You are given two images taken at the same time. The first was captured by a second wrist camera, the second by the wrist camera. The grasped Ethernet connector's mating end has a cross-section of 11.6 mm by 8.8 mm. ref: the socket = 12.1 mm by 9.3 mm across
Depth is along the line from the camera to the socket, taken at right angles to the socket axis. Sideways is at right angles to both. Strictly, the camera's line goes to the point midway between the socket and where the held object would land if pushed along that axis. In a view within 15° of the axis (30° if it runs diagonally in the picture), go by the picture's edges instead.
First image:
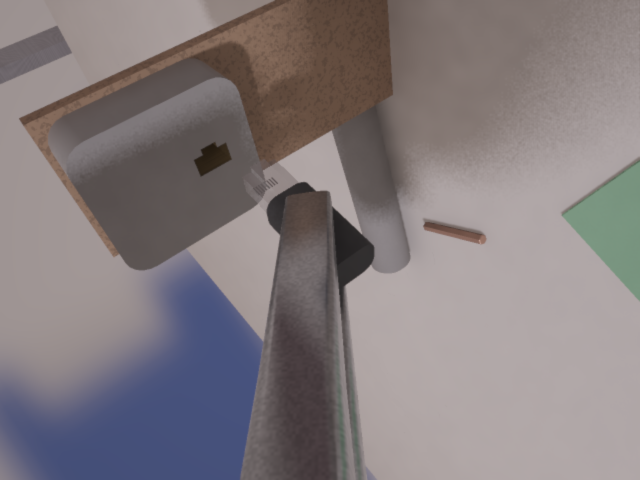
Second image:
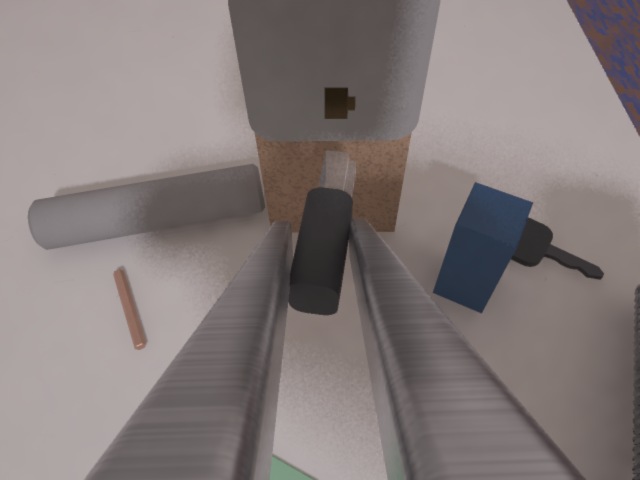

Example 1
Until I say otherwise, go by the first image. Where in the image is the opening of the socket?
(213, 159)

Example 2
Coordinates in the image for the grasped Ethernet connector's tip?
(259, 174)

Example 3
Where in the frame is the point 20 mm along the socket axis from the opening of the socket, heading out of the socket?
(244, 188)

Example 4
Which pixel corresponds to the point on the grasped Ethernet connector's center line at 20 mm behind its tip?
(298, 213)

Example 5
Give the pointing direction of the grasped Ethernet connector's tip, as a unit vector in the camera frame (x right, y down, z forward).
[-0.61, -0.62, 0.50]

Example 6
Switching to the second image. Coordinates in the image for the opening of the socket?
(336, 103)

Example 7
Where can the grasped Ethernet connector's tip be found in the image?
(337, 164)

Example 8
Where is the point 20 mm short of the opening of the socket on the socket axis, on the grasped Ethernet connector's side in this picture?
(337, 152)

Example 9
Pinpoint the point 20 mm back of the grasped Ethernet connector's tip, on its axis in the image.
(327, 219)

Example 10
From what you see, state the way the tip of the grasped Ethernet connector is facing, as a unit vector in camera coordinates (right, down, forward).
[0.15, -0.82, 0.55]

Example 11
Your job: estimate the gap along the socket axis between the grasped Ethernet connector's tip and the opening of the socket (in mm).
18

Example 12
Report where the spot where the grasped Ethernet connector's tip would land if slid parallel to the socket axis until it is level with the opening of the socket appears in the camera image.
(336, 120)

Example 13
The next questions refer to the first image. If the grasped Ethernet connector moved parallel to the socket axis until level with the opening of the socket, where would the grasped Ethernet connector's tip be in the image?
(230, 149)

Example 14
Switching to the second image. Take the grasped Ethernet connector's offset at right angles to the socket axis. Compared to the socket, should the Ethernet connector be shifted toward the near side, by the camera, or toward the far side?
Toward the near side, 7 mm.

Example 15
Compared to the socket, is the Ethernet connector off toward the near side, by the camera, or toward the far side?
Toward the far side, 7 mm.

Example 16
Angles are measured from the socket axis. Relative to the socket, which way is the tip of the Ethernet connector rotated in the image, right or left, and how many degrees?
Right, 8 degrees

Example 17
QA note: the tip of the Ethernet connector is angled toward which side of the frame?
Right

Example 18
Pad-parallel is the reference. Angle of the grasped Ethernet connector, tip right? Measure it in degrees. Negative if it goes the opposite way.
10

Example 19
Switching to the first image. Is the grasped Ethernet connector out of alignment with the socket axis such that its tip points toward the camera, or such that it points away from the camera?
toward

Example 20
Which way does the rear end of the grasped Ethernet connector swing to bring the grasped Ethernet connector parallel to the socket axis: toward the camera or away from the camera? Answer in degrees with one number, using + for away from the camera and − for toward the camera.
-8
